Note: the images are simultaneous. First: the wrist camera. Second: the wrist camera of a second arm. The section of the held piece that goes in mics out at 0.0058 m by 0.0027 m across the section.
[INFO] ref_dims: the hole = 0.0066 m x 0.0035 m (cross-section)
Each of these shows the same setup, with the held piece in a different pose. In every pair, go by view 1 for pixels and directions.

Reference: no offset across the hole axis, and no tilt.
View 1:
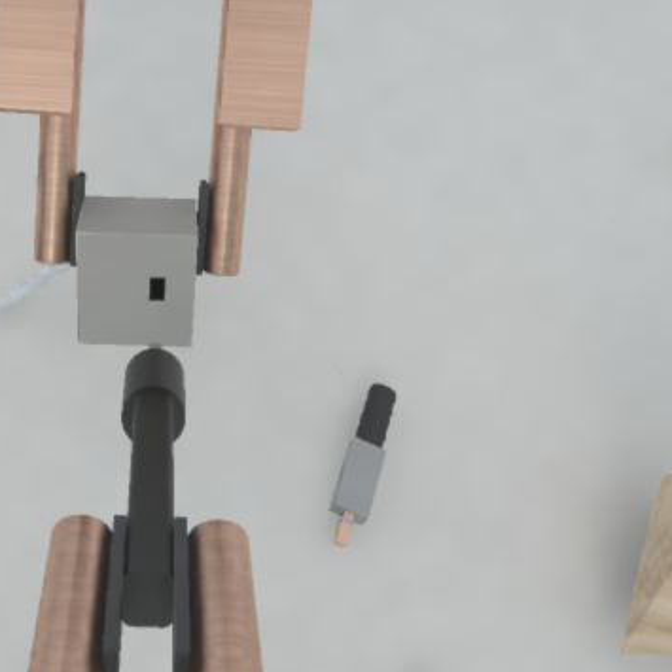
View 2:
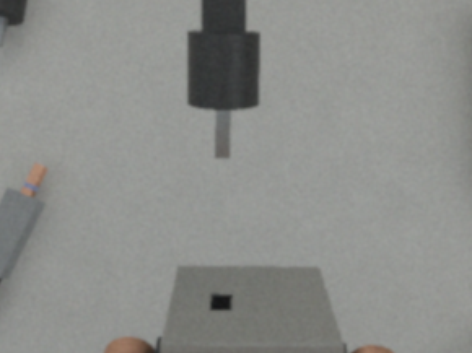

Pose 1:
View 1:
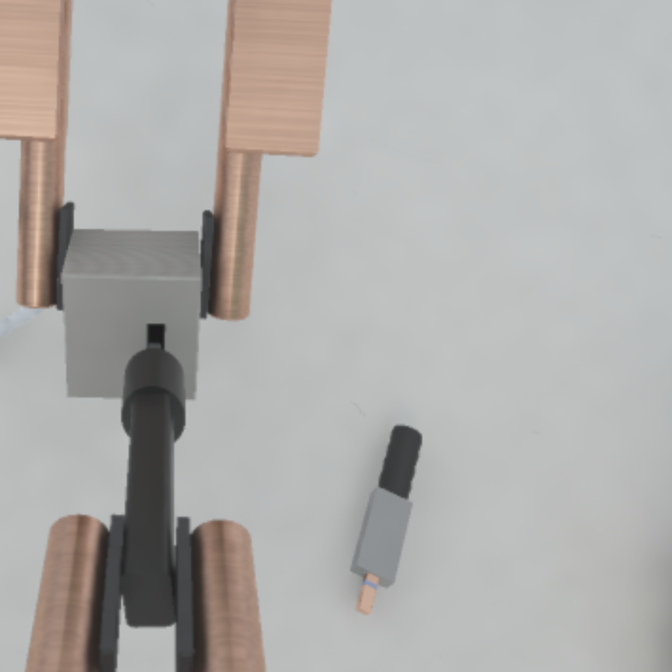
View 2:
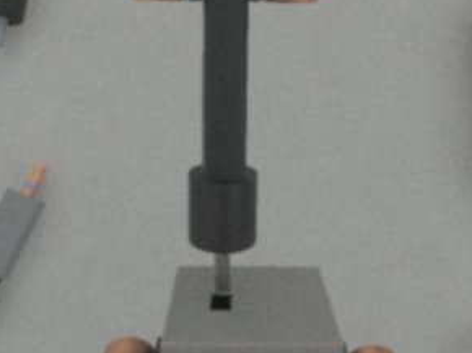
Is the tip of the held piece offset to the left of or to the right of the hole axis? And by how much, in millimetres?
0.0 mm
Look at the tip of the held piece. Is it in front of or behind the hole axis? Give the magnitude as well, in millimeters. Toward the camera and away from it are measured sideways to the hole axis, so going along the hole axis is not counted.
3.1 mm behind
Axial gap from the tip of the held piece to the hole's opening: 1.9 mm
